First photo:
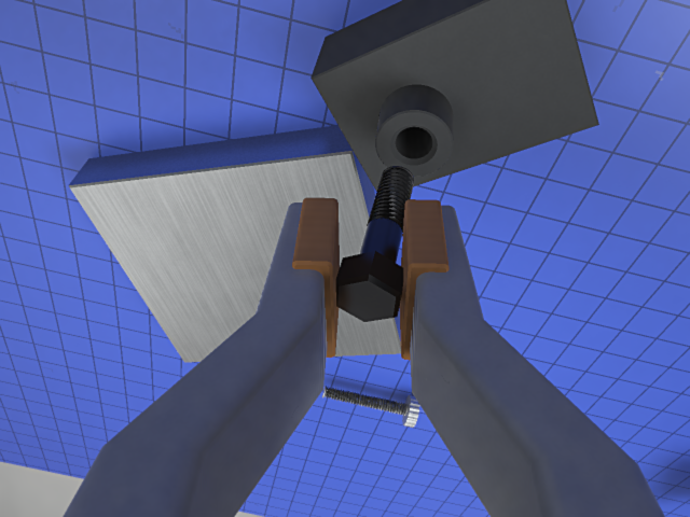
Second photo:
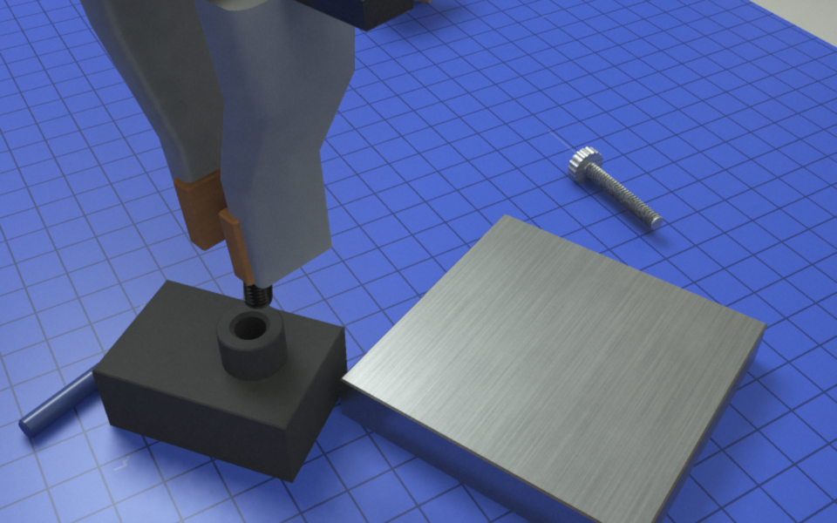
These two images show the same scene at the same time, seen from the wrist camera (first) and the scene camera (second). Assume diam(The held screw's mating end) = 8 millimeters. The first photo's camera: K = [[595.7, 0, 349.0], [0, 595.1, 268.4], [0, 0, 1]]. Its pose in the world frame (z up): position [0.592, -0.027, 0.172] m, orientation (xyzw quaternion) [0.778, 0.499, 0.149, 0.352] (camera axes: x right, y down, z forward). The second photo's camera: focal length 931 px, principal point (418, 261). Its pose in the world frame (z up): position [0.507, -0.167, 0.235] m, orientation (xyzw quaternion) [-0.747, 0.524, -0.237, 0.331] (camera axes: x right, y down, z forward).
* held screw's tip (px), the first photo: (397, 178)
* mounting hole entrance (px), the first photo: (413, 145)
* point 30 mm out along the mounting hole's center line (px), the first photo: (407, 225)
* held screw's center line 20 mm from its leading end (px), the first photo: (382, 237)
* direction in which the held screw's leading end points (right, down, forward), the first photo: [0.21, -0.72, 0.66]
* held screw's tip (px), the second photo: (257, 299)
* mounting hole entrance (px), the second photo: (249, 325)
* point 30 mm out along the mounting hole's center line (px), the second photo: (236, 244)
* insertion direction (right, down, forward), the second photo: [-0.01, 0.74, 0.67]
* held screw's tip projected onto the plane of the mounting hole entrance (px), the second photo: (262, 327)
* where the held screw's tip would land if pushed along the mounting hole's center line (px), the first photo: (400, 152)
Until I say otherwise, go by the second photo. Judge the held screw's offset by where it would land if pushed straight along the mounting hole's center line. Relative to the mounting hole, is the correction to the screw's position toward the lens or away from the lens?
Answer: Away from the lens
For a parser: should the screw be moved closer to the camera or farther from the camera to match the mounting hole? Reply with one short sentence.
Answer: It should be moved farther from the camera.
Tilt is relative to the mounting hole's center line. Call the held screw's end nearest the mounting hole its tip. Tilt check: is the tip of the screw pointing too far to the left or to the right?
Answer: left
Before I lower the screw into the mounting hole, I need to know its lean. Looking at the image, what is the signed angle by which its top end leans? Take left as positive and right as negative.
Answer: -5°
